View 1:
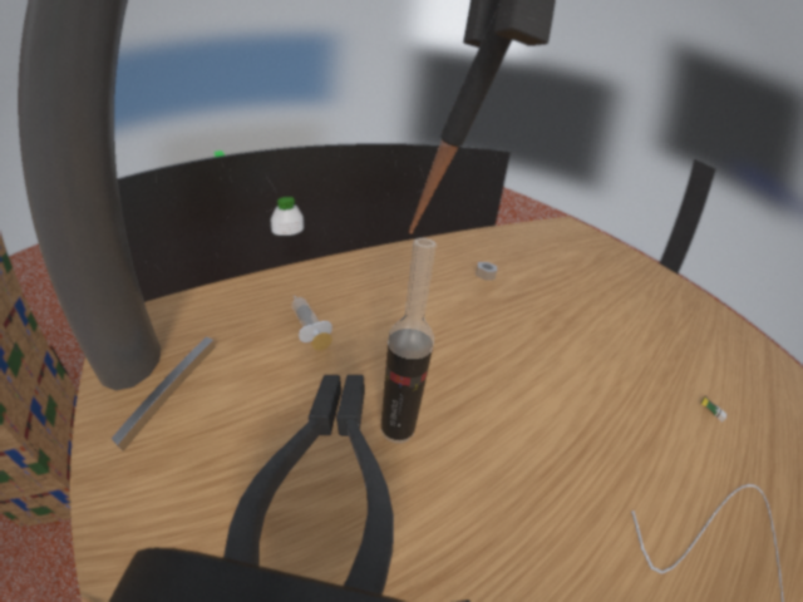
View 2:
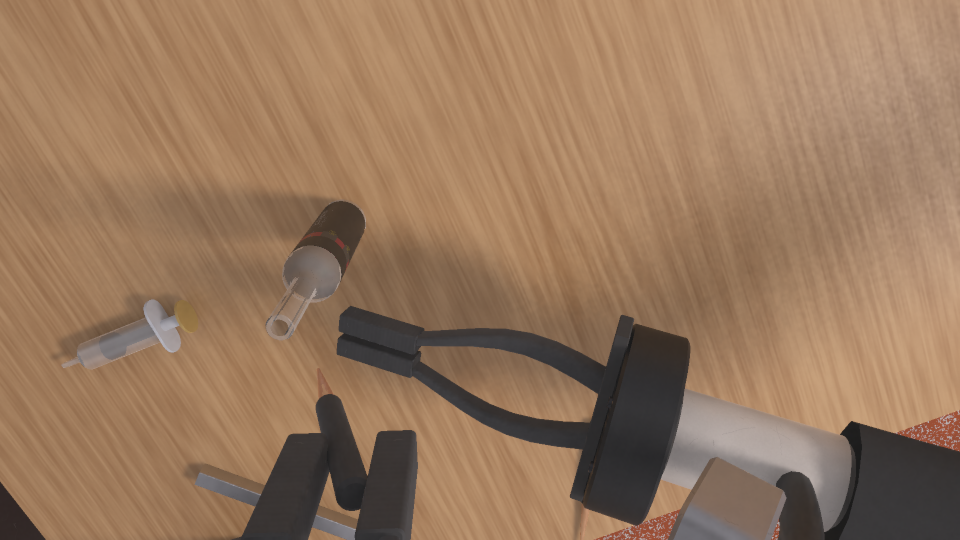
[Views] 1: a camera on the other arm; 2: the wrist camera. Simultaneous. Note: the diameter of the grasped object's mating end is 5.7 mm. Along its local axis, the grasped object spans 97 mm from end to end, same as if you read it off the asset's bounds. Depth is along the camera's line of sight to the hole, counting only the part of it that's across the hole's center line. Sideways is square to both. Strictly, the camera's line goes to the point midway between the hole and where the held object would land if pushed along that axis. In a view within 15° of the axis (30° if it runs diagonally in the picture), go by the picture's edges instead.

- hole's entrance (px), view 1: (424, 242)
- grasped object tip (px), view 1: (410, 232)
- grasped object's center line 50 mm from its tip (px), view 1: (464, 110)
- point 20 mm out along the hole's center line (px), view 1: (430, 199)
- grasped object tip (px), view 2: (318, 369)
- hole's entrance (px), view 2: (279, 327)
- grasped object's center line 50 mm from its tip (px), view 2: (332, 419)
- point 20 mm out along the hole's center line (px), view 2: (264, 353)
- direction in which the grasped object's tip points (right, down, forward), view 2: [-0.30, -0.14, 0.94]
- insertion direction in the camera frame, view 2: [-0.02, -0.33, 0.94]
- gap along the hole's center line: 10.8 mm
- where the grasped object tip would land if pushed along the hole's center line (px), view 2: (324, 355)
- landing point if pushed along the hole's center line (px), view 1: (407, 257)
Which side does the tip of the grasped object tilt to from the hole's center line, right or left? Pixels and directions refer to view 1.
left
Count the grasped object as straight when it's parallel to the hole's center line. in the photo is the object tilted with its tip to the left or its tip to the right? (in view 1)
left
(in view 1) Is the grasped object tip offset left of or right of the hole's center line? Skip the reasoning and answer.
left
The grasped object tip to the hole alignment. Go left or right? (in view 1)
right
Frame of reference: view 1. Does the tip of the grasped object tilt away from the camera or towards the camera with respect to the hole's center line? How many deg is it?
away, 12.8°
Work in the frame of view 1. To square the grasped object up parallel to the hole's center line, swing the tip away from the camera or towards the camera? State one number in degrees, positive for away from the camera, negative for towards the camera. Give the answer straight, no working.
-12.8
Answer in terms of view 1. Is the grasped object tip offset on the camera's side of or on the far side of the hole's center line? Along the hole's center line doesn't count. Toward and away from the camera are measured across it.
camera's side
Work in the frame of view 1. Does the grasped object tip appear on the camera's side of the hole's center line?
yes
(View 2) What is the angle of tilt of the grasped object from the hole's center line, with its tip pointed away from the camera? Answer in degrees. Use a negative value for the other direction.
+17.0
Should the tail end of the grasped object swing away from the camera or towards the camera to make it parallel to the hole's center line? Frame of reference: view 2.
away
